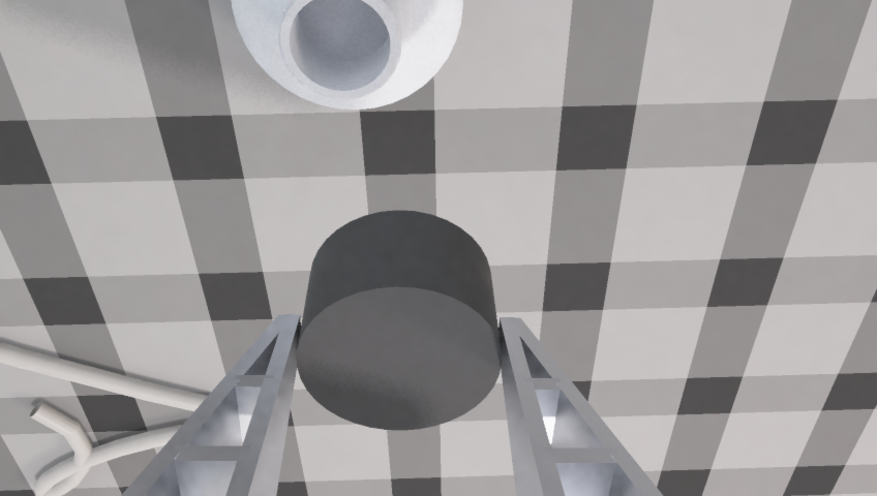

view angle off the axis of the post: 23 degrees
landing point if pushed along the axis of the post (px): (403, 129)
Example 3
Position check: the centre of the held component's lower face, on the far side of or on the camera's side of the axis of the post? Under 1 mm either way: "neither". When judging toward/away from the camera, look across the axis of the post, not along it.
far side
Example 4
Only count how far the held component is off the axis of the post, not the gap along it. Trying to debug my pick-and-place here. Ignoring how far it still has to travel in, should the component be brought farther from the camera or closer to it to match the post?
Closer
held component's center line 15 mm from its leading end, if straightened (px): (399, 344)
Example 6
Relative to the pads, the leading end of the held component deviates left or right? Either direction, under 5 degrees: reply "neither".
neither
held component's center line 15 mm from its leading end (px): (399, 344)
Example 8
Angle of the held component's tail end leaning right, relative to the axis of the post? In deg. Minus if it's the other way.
0
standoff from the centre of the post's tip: 56 mm
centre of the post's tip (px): (340, 44)
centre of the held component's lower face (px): (401, 283)
